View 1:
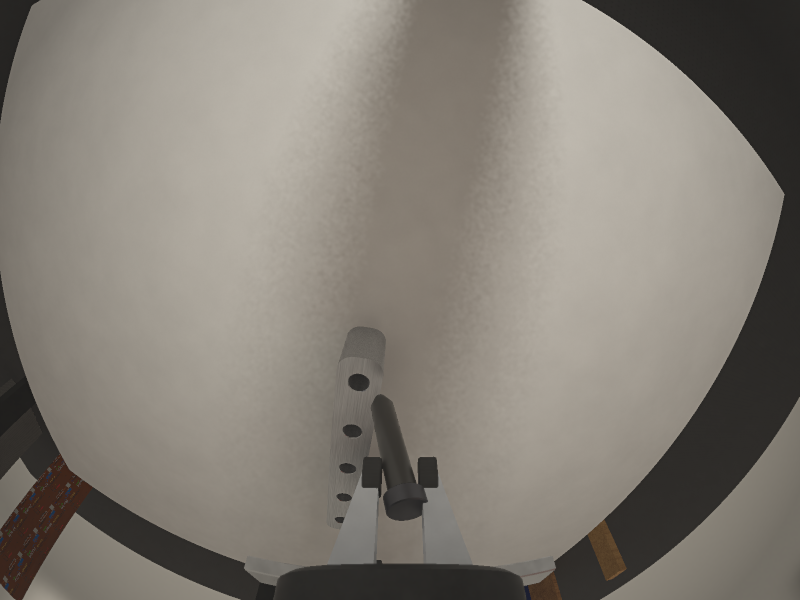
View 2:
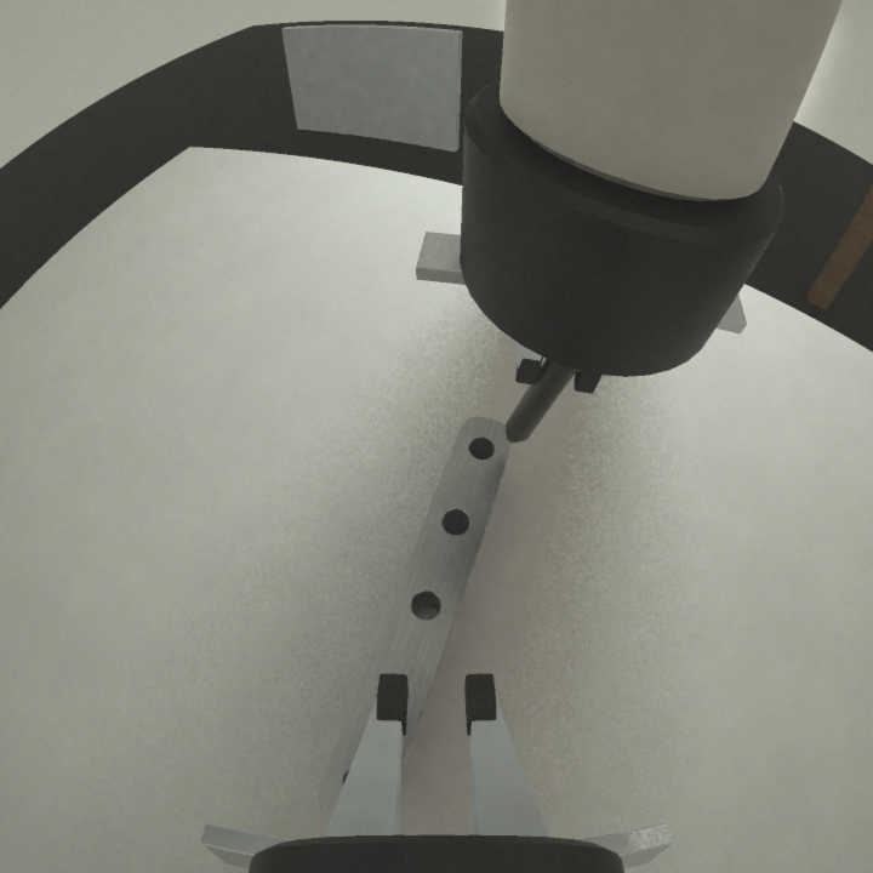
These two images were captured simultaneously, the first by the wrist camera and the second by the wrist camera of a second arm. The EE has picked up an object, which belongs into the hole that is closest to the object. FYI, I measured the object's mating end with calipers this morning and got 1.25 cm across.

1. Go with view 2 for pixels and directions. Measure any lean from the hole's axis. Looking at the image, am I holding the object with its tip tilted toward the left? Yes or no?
Yes
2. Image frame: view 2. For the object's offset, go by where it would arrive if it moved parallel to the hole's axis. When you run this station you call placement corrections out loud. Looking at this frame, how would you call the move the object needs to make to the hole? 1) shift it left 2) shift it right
1
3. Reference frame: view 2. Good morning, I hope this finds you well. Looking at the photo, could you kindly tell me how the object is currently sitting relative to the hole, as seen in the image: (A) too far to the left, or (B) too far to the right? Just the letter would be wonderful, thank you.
B
